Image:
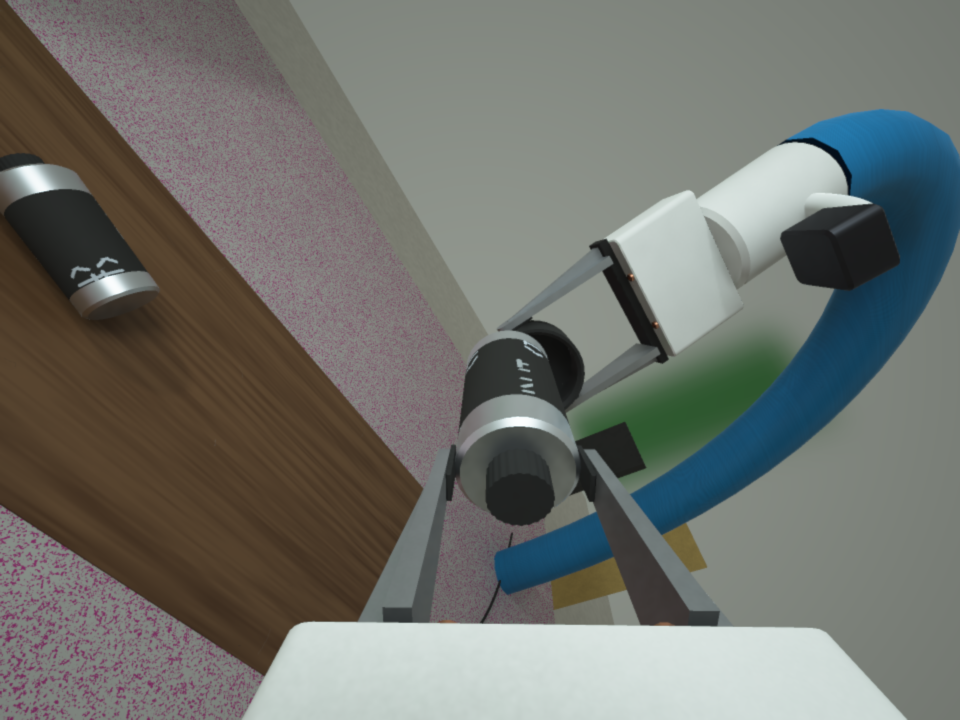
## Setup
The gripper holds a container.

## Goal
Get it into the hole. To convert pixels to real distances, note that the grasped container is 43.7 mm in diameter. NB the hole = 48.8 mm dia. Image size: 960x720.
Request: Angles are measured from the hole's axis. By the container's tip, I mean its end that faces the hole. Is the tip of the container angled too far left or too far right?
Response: Too far right

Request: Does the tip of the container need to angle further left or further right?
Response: Further left

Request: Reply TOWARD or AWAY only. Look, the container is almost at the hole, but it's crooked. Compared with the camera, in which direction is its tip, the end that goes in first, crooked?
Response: TOWARD

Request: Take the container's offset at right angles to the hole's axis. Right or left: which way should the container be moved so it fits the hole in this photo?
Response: right

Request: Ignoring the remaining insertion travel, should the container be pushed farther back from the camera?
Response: Yes.
